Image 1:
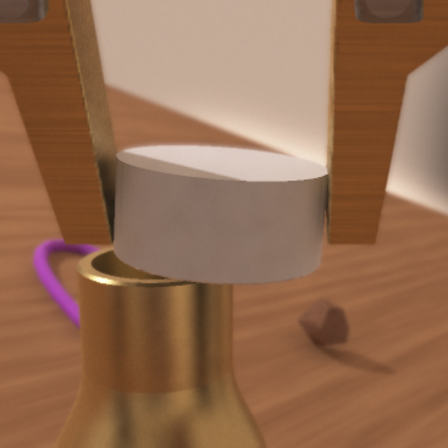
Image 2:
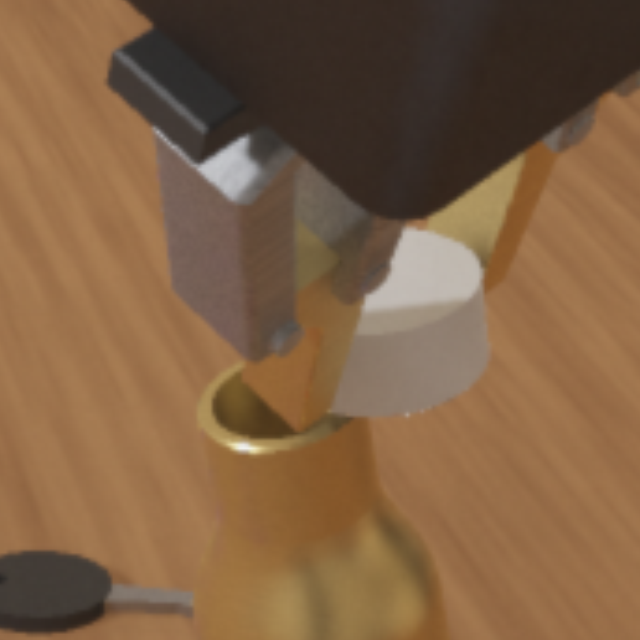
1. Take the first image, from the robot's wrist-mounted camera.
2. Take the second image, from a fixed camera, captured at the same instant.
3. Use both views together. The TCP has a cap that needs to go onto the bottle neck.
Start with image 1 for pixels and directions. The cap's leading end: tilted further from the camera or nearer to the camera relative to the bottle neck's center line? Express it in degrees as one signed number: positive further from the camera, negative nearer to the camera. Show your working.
Leading end at (218, 255)
10 mm back along its center line: (222, 182)
If it were straight, that would be at (217, 181)
The difference has a component of 0.1 px further from the camera
At about 1.45 px/mm, that's 0.1 / 1.45 = 0.1 mm
Its rear end leans asin(0.1 / 10) = 1° that way, so its leading end points nearer to the camera
=> -1

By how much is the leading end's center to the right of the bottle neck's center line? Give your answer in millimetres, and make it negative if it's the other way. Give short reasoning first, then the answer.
Leading end at (218, 255), bottle neck at (155, 261)
Gap along the axis ≈ 4.1 mm
Pushed straight on, it lands at (218, 284)
Its miss has a component of 61.8 px to the right
Scale that way ≈ 7.09 px/mm
Offset = 61.8 / 7.09 = 8.7 mm
=> 8.7

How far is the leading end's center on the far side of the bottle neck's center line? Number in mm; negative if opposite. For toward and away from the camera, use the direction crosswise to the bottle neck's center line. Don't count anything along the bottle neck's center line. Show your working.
Image 1: leading end at (218, 255), bottle neck at (155, 261)
Image 2: leading end at (386, 362), bottle neck at (279, 397)
Let g be the gap along the axis, d the offset away from image 1's camera, and s the offset to the right in image 1
s ≈ 8.7 mm
In image 1 it looks 0.6 mm out along the axis: 0.96 g + 0.27 d - 0.01 s = 0.6
In image 2 it looks 14.8 mm across the axis (right is positive): -0.72 d + 0.7 s = 14.8
Solving: g = 4.1 mm, d = -12.1 mm
=> -12.1

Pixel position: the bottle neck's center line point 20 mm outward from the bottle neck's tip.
(152, 124)

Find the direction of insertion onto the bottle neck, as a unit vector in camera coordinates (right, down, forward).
[-0.02, 0.95, 0.30]

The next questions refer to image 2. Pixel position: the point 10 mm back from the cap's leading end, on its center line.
(378, 297)

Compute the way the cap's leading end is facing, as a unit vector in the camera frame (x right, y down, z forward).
[0.12, 0.88, 0.45]

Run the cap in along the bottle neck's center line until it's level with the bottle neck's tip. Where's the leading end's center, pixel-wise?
(389, 387)
